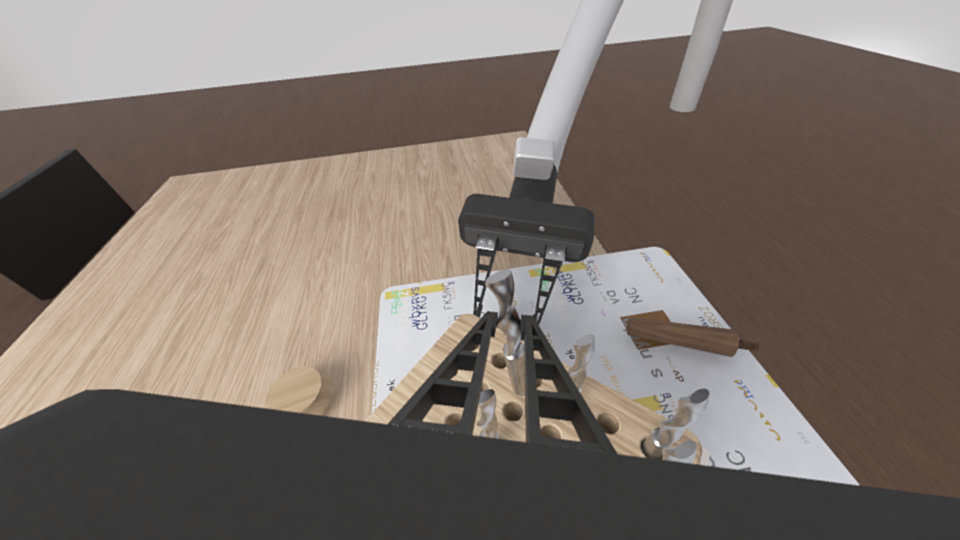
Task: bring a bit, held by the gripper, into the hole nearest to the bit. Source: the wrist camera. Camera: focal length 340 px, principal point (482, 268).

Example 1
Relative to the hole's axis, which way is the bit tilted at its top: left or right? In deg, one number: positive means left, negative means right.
7
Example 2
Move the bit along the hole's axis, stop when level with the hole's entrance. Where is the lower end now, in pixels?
(520, 412)
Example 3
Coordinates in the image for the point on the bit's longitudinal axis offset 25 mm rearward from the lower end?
(516, 362)
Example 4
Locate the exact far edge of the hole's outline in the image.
(513, 400)
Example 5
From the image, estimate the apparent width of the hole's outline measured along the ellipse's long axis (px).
21
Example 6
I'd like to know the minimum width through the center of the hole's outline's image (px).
20
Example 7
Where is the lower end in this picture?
(521, 387)
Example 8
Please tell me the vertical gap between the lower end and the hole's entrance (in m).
0.0316
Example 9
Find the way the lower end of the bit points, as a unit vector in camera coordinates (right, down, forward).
[0.18, 0.70, 0.69]
